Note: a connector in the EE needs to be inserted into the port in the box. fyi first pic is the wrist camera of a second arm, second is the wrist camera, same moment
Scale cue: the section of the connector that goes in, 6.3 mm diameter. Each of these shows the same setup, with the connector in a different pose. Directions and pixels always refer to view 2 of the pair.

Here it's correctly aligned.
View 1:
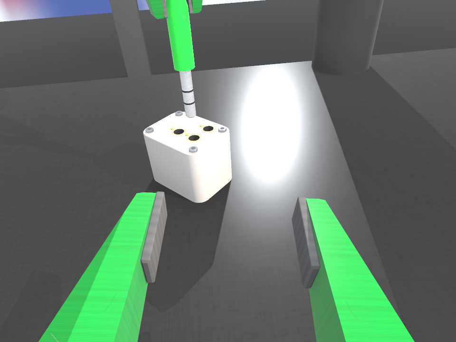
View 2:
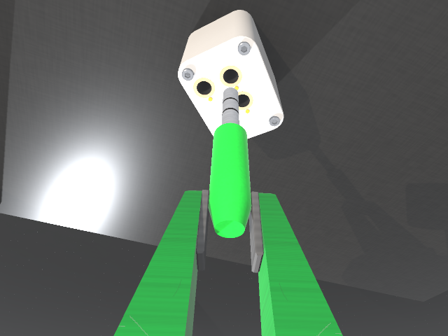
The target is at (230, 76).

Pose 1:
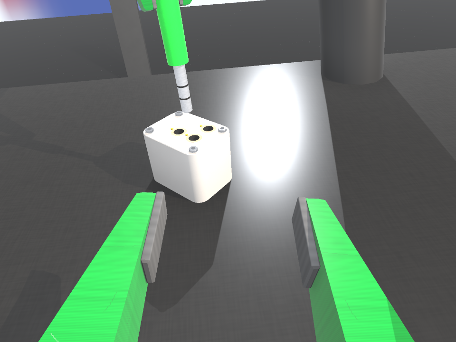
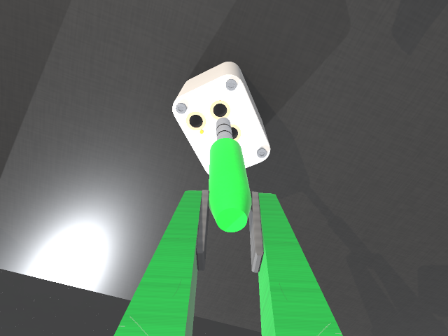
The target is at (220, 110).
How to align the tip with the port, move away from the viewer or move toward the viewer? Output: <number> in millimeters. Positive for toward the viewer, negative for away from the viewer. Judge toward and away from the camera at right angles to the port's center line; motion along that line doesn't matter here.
0
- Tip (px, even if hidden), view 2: (223, 123)
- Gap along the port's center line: 19 mm

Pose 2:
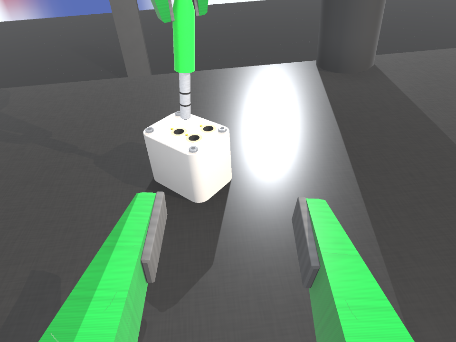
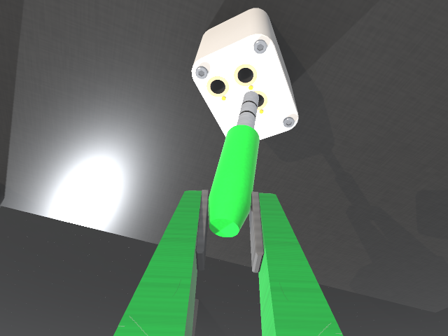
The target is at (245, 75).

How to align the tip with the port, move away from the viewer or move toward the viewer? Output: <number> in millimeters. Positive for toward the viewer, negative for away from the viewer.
3
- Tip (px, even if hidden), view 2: (251, 97)
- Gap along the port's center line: 14 mm

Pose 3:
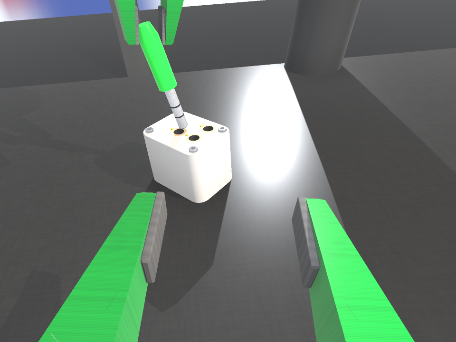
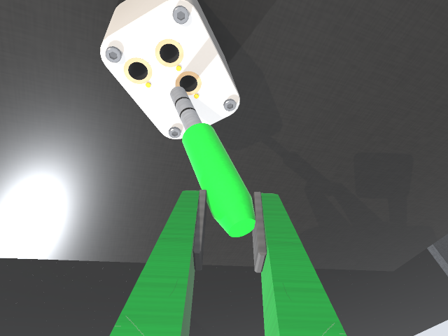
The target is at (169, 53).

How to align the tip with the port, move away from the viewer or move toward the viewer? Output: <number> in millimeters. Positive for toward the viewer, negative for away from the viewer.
15
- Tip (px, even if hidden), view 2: (177, 92)
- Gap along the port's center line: 1 mm
